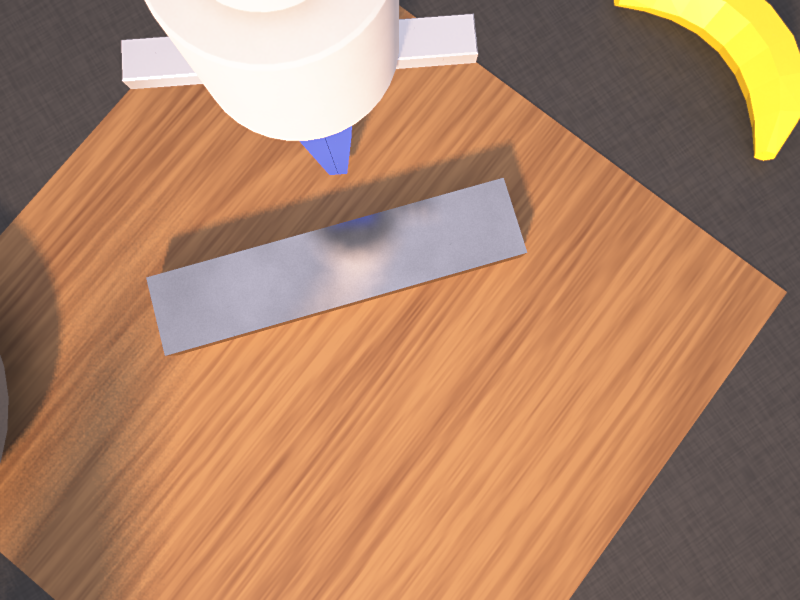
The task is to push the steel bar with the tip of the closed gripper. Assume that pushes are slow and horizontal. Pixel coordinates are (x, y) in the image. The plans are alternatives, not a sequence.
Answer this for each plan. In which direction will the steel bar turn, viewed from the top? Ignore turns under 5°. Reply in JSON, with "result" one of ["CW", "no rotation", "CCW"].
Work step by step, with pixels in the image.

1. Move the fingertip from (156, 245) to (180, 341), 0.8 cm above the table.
Center of mass: (339, 267)
Looking along the push, its line passes 8.9 cm right of the center of mass.
Pushing on the right turns it counterclockwise.
Answer: {"result": "CCW"}

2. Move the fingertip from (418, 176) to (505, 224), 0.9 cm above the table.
Center of mass: (339, 267)
Looking along the push, its line passes 6.3 cm left of the center of mass.
Pushing on the left turns it clockwise.
Answer: {"result": "CW"}

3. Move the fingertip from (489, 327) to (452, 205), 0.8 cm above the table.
Center of mass: (339, 267)
Looking along the push, its line passes 6.7 cm right of the center of mass.
Pushing on the right turns it counterclockwise.
Answer: {"result": "CCW"}

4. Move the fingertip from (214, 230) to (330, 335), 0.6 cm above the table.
Center of mass: (339, 267)
Looking along the push, its line passes 3.0 cm right of the center of mass.
Pushing on the right turns it counterclockwise.
Answer: {"result": "CCW"}

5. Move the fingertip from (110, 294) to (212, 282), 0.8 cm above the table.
Center of mass: (339, 267)
The line of the push goes through the center of mass.
That leaves almost no lever to turn it.
Answer: {"result": "no rotation"}

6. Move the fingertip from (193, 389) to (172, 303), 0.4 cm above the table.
Center of mass: (339, 267)
Looking along the push, its line passes 9.0 cm left of the center of mass.
Pushing on the left turns it clockwise.
Answer: {"result": "CW"}

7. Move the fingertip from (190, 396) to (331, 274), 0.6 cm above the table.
Center of mass: (339, 267)
The line of the push goes through the center of mass.
The fingertip meets that side 64° from head-on, so it slides along it, and the force ends up left of the center of mass.
That turns it clockwise.
Answer: {"result": "CW"}

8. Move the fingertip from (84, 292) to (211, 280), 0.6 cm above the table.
Center of mass: (339, 267)
The line of the push goes through the center of mass.
That leaves almost no lever to turn it.
Answer: {"result": "no rotation"}
